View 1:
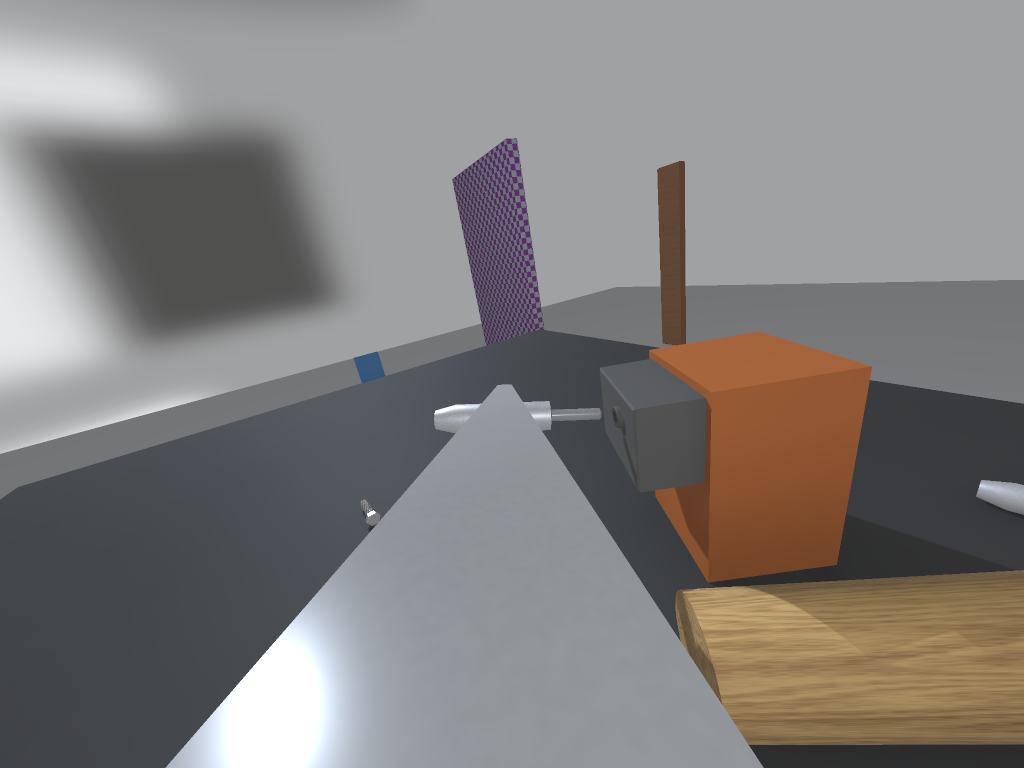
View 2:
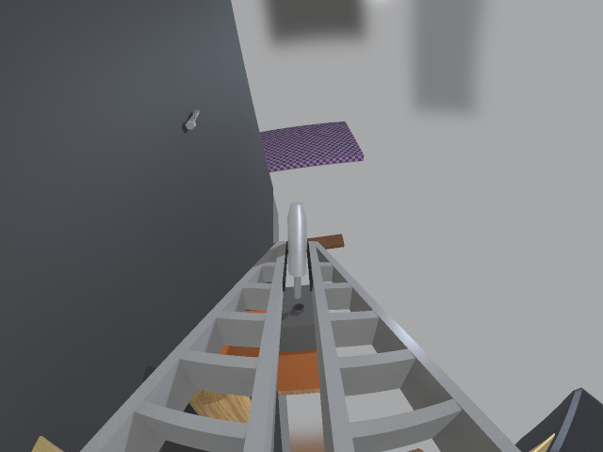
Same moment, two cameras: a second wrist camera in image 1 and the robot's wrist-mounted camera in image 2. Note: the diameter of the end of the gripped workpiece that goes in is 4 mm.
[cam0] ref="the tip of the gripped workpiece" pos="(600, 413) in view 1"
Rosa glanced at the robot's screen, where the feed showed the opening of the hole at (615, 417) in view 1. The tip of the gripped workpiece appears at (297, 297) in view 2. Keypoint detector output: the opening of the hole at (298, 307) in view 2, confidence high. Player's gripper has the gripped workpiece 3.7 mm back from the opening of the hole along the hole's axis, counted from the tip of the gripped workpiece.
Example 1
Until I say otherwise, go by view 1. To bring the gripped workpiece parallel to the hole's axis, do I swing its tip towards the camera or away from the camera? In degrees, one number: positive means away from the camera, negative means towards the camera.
-3.9
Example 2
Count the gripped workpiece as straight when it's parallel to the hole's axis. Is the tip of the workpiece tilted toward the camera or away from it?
away
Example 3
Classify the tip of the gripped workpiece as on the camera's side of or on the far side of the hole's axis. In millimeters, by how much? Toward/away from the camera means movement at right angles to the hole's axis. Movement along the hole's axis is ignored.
4.2 mm to the far side
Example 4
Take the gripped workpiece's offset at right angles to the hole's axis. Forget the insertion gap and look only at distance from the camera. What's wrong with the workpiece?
Too far from the camera.
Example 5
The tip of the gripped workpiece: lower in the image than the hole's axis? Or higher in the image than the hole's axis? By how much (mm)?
2.1 mm higher
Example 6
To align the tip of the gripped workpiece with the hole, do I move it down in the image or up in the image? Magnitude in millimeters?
2.1 mm down
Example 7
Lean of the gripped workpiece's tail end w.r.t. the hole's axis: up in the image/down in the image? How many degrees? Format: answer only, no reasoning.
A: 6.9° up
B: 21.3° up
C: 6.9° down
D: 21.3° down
A
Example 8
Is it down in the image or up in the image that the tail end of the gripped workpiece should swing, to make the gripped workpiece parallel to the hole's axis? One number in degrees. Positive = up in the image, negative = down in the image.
-6.9
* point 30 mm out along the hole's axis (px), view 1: (527, 431)
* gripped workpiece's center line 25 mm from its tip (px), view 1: (529, 416)
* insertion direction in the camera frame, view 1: [0.99, -0.17, -0.05]
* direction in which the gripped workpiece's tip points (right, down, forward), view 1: [1.00, -0.04, 0.00]
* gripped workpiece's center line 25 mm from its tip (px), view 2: (297, 261)
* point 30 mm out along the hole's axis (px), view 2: (290, 263)
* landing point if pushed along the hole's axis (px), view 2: (298, 302)
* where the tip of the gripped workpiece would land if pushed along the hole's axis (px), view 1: (611, 411)
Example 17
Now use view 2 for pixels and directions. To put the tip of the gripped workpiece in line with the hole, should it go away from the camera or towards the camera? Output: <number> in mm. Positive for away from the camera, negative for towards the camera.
-4.6
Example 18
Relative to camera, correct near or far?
Near
